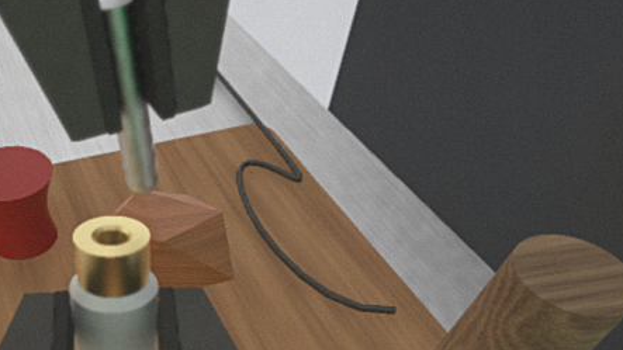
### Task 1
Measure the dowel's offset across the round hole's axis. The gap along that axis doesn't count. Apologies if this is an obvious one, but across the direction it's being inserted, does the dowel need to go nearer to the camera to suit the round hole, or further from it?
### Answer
nearer
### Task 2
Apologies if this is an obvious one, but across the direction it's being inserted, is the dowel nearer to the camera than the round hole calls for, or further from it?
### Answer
further
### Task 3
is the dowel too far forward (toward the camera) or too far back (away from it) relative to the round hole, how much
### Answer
too far back, 5.4 mm
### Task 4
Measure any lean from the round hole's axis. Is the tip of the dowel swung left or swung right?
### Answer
It's swung right.
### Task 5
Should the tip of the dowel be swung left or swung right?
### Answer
It should be swung left.
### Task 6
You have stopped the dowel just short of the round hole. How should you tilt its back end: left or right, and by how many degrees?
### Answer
Right, 9°
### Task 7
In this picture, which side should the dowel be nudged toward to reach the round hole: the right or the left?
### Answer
It should be nudged toward the left.
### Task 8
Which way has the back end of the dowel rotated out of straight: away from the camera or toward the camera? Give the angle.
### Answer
Toward the camera, 3°
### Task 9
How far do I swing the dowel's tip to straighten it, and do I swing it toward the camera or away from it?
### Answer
3°, toward the camera
